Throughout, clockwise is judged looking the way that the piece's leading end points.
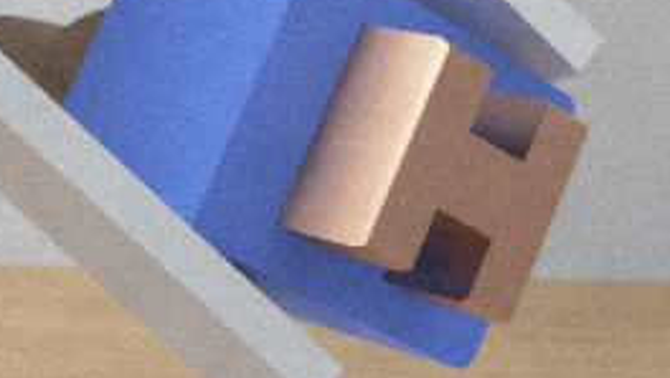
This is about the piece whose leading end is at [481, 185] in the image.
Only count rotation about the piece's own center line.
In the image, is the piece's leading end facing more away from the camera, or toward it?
toward

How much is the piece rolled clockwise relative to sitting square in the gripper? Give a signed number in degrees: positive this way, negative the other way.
19.6

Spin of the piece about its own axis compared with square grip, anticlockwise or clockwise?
clockwise
